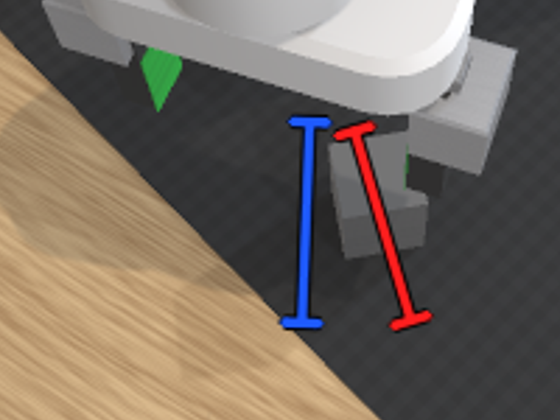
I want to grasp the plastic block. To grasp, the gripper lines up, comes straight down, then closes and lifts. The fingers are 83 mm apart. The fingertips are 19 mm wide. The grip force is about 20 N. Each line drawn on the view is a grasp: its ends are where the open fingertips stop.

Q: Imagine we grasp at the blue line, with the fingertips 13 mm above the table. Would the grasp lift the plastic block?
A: No.
